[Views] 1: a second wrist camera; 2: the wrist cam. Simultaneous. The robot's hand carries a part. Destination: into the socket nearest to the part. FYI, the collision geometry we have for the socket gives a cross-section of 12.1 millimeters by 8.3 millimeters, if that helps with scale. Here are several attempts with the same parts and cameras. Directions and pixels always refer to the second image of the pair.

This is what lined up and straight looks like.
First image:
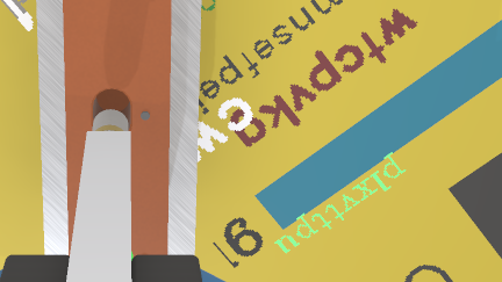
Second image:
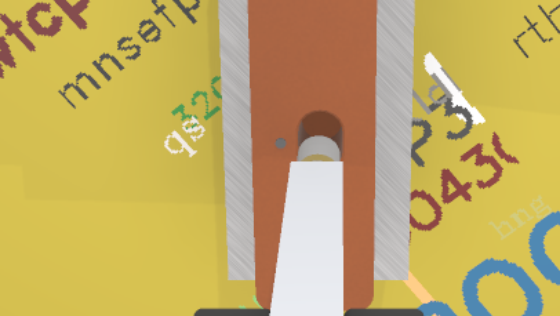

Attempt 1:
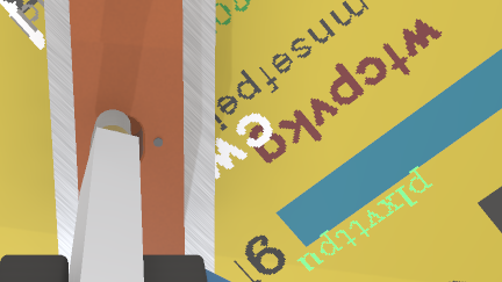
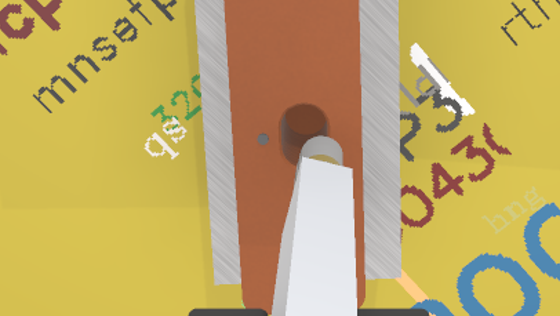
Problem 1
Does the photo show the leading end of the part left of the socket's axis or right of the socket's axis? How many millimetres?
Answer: right, 2.7 mm
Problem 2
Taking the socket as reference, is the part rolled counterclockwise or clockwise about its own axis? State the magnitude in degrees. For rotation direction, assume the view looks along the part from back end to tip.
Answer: clockwise, 16 degrees
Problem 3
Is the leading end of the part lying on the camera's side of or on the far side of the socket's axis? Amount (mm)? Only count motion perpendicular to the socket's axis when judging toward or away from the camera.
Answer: far side, 3.6 mm
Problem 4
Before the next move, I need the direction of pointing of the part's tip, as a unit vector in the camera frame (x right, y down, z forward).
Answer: [0.00, -0.27, 0.96]
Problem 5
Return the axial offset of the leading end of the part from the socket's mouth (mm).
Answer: 1.6 mm

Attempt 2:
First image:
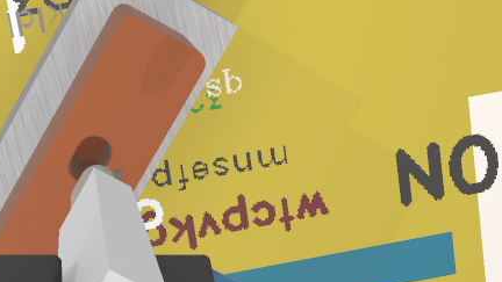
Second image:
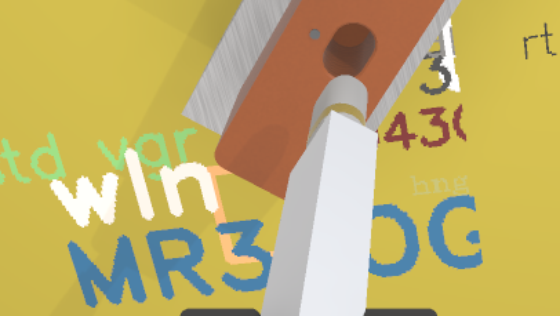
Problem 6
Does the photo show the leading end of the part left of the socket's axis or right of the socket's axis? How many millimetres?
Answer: left, 0.1 mm
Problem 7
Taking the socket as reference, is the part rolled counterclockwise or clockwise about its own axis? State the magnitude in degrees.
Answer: 0 degrees
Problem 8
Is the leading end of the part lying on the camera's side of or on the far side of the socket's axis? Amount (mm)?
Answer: far side, 0.2 mm
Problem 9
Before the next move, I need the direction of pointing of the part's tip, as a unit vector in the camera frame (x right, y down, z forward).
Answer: [0.07, -0.48, 0.88]
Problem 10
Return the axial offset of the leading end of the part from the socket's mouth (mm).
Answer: 19.8 mm

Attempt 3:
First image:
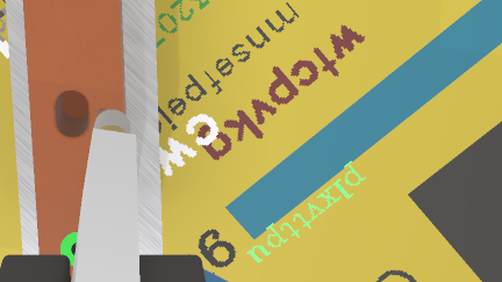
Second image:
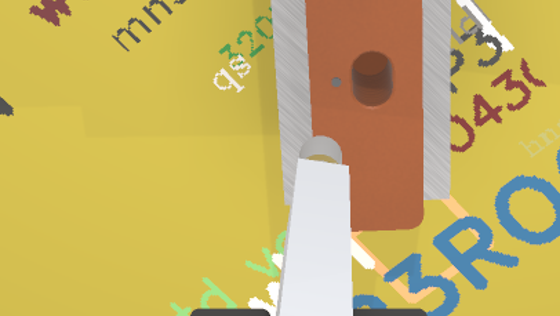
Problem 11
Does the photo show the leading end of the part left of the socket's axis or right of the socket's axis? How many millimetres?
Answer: left, 10.7 mm
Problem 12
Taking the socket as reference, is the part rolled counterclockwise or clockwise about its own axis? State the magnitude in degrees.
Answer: clockwise, 11 degrees
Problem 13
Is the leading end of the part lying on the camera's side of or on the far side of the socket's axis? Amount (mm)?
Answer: far side, 3.9 mm
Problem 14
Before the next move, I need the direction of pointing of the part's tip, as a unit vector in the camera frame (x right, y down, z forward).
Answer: [0.00, -0.27, 0.96]
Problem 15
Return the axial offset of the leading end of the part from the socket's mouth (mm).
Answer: 27.6 mm

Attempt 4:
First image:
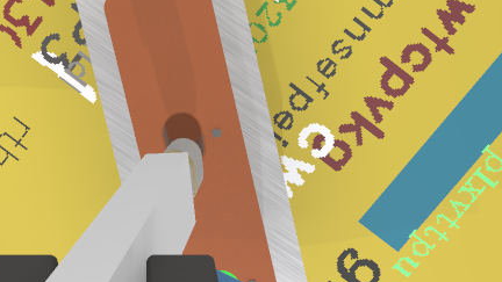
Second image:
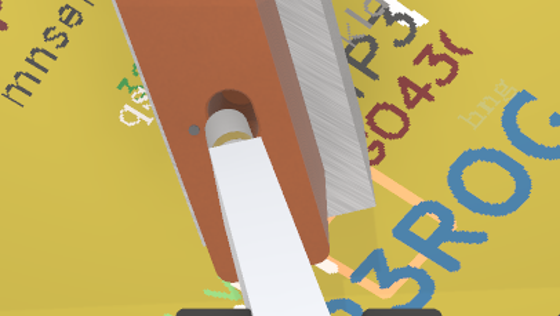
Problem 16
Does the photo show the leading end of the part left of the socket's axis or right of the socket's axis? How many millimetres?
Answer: left, 0.9 mm
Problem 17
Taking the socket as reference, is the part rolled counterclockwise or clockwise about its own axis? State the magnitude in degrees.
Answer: clockwise, 7 degrees
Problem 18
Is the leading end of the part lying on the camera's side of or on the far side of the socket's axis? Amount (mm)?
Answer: camera's side, 2.2 mm
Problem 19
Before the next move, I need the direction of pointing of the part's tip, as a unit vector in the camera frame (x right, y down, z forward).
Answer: [-0.24, -0.37, 0.90]
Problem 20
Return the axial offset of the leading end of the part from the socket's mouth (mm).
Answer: 8.3 mm
